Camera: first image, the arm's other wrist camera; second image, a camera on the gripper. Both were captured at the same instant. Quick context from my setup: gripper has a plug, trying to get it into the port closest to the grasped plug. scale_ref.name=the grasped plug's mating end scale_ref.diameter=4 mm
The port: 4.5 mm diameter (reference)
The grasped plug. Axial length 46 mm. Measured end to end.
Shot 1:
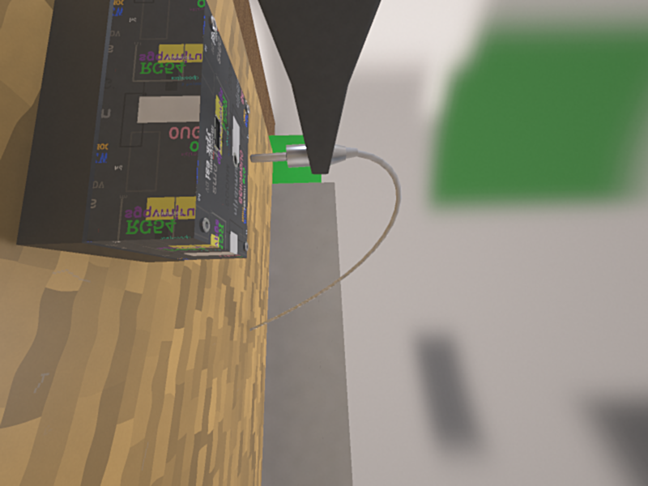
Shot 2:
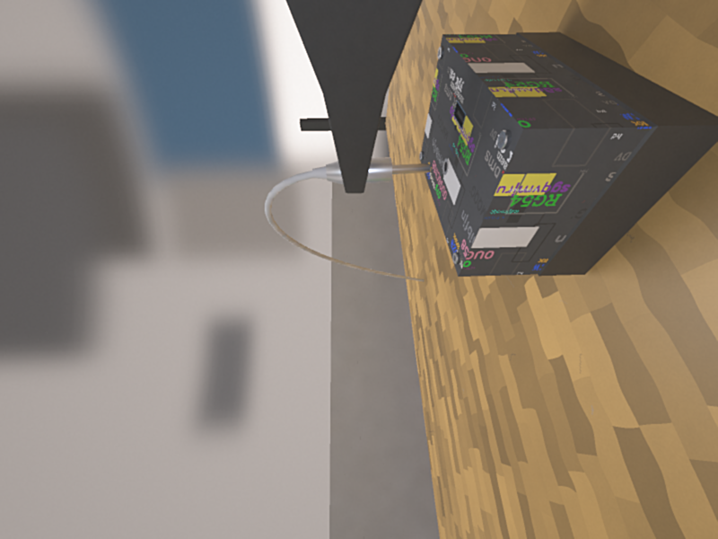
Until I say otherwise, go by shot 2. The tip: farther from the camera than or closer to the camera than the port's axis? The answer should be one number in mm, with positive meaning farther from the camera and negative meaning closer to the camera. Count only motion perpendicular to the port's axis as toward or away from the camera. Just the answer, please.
-0.4
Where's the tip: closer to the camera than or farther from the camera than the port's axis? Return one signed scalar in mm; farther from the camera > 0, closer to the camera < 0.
-0.4
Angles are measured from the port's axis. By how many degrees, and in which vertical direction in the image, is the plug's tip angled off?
2° up
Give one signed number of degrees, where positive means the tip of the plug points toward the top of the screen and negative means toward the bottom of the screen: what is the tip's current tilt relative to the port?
2
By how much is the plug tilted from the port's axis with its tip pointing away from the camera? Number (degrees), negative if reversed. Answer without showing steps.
2
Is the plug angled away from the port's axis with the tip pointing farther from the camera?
Yes
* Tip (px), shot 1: (250, 158)
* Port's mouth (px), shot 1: (235, 160)
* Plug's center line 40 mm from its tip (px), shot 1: (332, 153)
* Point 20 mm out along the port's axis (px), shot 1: (276, 159)
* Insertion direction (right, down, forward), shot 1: [-1.00, 0.03, -0.02]
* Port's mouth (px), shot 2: (445, 166)
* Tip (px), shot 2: (429, 167)
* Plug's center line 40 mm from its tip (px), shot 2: (341, 172)
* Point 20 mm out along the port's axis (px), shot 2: (401, 167)
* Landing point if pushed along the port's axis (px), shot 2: (445, 167)
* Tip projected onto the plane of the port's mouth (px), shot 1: (235, 159)
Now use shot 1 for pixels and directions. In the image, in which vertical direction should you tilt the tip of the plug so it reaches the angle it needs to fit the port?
Up
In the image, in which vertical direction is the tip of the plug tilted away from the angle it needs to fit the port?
Down
